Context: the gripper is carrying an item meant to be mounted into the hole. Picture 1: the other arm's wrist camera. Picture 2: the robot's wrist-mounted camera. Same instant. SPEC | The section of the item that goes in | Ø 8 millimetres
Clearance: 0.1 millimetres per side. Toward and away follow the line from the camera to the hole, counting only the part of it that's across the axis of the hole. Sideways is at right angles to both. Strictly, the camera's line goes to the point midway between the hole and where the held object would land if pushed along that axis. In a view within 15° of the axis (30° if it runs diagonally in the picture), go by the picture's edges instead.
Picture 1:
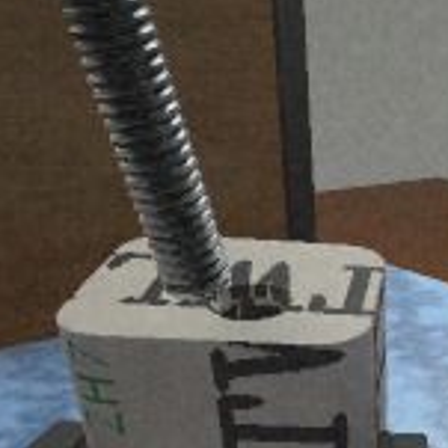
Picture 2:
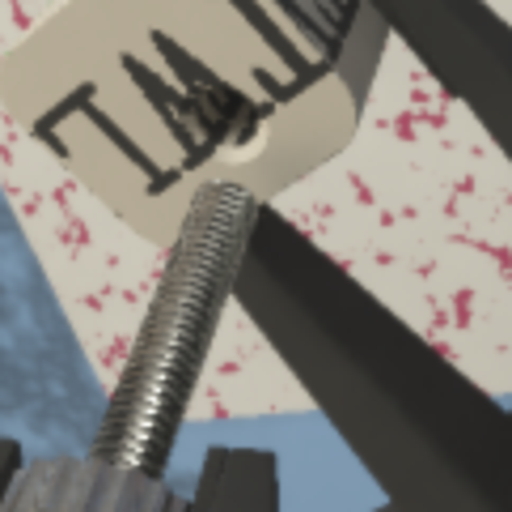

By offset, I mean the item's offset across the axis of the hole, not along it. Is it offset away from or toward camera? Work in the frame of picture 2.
Away

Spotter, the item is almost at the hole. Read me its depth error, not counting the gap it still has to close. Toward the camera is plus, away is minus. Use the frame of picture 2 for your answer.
-6 mm

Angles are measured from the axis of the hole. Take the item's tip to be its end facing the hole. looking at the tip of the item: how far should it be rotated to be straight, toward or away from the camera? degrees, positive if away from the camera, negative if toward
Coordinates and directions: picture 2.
+9°

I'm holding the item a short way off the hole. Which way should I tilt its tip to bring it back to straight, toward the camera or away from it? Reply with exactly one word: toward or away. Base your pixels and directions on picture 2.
away

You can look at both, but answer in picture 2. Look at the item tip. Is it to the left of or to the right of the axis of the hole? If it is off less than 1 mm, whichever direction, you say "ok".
Right

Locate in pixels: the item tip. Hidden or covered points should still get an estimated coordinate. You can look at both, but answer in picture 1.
[199, 283]

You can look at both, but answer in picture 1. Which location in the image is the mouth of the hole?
[250, 301]

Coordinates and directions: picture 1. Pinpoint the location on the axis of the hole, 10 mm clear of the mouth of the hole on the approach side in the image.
[242, 228]

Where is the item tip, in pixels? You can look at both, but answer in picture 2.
[227, 201]

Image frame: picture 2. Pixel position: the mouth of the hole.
[223, 123]

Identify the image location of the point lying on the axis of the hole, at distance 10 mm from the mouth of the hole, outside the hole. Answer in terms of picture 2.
[201, 166]

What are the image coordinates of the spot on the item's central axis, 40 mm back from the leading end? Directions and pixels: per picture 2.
[126, 465]

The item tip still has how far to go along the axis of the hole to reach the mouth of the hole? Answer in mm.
5 mm

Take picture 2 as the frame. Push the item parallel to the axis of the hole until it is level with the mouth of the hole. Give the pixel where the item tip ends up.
[238, 178]

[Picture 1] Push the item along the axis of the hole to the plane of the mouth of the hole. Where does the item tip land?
[204, 322]

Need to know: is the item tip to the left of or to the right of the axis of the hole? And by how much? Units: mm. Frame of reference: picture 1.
Left, 6 mm

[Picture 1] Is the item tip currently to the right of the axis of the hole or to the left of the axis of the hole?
Left
